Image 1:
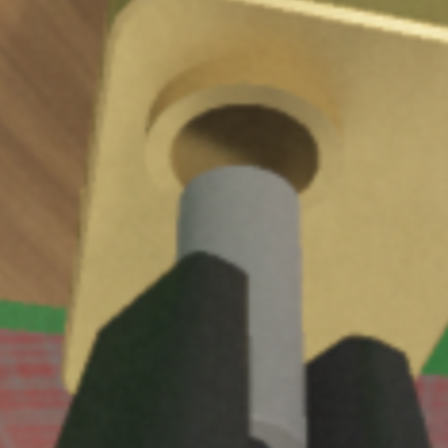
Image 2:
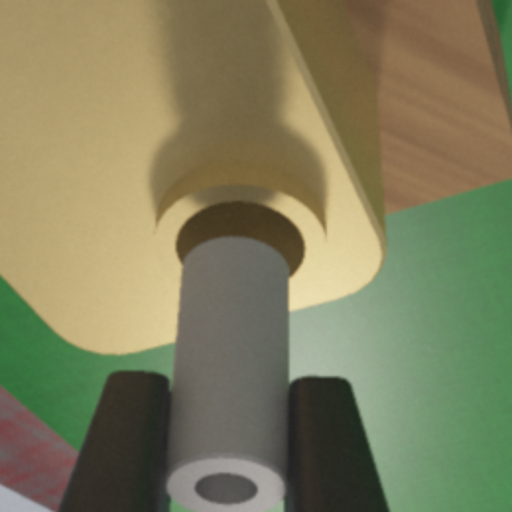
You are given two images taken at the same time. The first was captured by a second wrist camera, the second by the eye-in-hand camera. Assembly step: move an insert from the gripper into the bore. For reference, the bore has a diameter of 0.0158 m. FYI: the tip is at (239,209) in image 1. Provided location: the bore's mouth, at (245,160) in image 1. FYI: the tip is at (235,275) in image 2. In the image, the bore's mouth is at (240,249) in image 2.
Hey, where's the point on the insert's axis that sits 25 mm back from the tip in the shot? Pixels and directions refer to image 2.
(227,457)

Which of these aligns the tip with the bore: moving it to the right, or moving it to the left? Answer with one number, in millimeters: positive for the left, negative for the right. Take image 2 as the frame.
-0.5

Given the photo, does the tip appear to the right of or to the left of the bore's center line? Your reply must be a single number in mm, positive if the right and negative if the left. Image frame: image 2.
-0.5

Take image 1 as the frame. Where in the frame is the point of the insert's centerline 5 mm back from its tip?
(238,247)

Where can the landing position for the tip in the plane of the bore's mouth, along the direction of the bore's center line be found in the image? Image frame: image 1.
(240,169)

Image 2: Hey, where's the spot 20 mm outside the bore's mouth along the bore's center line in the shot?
(235,383)

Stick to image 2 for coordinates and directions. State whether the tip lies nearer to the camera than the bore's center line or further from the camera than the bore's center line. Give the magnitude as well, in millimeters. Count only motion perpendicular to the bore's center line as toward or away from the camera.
Nearer, 1.5 mm

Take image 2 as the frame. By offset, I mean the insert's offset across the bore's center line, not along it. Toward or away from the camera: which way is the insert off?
Toward the camera

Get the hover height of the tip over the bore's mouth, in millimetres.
5.5 mm

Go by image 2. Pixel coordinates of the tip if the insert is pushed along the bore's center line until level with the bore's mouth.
(237,240)
